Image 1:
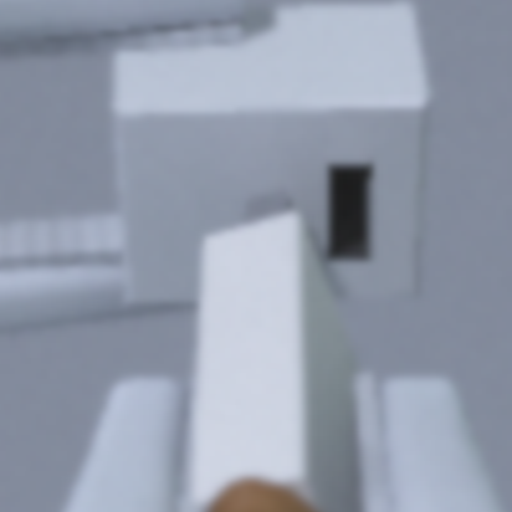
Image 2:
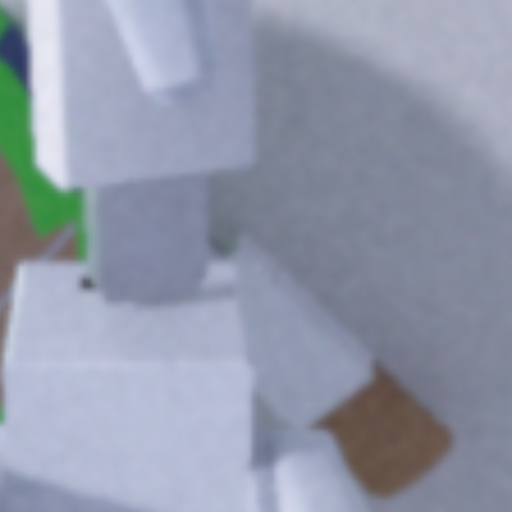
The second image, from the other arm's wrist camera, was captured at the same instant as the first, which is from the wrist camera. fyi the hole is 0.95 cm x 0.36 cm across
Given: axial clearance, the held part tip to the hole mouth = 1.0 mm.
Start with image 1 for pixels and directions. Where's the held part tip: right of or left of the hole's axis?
Left
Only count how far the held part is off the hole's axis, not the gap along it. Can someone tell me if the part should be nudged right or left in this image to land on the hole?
It should be nudged right.
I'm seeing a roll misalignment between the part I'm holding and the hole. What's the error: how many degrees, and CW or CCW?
18° CCW
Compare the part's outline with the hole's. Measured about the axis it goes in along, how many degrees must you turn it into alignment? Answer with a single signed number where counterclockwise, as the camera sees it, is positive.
-18 degrees
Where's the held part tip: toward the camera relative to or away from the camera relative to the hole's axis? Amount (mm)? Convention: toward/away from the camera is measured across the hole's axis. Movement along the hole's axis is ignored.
Away, 0.5 mm
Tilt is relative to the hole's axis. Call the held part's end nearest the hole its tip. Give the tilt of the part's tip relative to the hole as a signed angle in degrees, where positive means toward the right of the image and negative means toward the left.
+2°
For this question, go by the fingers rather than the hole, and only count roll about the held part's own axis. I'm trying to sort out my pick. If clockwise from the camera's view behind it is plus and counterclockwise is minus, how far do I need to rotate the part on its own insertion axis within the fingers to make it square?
18°
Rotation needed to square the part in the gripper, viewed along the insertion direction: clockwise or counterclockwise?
Clockwise
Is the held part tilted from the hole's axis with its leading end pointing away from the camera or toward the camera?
Away
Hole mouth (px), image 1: (349, 213)
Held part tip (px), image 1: (283, 231)
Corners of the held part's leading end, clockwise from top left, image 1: (252, 198), (285, 188), (313, 263), (281, 272)
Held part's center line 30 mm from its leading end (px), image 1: (284, 460)
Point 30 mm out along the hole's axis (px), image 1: (374, 447)
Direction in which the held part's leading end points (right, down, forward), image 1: [0.03, -0.62, 0.78]
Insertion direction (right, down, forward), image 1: [-0.01, -0.64, 0.77]
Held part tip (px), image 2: (147, 292)
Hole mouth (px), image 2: (136, 282)
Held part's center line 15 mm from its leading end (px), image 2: (143, 115)
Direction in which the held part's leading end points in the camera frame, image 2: [0.03, 0.89, 0.45]
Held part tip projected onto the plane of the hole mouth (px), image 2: (147, 304)
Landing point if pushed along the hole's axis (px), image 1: (283, 224)
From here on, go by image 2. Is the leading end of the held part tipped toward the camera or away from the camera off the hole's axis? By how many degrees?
Away, 2°
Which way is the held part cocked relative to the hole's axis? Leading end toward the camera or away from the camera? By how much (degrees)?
Away, 2°
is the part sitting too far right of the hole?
yes
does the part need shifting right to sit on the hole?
no
